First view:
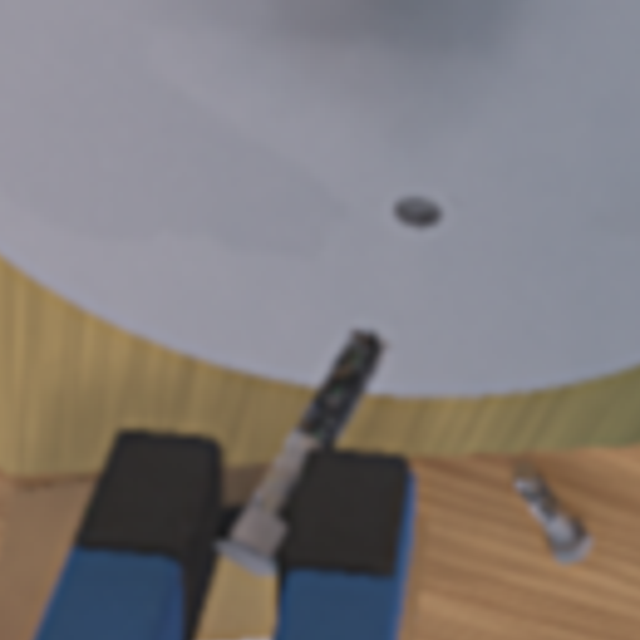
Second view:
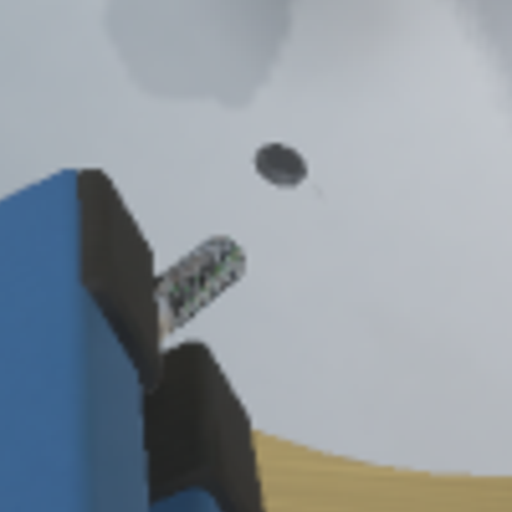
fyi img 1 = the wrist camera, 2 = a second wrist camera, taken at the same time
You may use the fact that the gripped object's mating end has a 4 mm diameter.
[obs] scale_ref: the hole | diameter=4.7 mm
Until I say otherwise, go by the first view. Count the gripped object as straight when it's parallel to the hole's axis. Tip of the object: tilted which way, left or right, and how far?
20.1° to the right
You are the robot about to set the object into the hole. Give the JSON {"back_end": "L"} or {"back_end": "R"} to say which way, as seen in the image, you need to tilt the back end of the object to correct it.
{"back_end": "R"}
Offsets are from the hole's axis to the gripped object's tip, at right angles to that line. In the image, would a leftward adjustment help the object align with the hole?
No
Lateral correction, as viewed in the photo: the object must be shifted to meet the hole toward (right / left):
Right
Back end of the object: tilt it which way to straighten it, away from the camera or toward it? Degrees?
Toward the camera, 7.8°
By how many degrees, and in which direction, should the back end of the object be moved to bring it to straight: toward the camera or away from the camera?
7.8°, toward the camera
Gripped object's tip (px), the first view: [372, 339]
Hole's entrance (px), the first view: [417, 212]
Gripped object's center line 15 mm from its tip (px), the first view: [290, 479]
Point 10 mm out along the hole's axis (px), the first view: [405, 301]
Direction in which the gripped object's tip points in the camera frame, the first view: [0.43, -0.81, 0.39]
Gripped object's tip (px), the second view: [225, 257]
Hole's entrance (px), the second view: [280, 165]
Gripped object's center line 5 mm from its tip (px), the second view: [194, 281]
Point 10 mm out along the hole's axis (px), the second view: [251, 243]
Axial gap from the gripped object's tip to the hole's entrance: 14.5 mm
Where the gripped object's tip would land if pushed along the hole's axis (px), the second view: [270, 143]
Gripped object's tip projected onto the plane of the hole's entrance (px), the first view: [390, 208]
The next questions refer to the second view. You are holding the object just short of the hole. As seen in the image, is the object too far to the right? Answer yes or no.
No
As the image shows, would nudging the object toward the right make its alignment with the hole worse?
No
